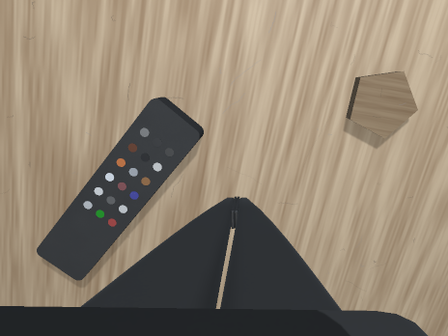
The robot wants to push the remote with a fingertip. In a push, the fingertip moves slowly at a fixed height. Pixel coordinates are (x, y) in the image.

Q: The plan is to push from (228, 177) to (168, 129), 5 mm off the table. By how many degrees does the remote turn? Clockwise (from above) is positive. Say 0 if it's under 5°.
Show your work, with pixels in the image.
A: In the image, it goes mostly left.
The center of mass is at (119, 192).
The push's line passes above the center of mass.
Pushing left, above the center of mass, turns it counterclockwise.
Answer: -17
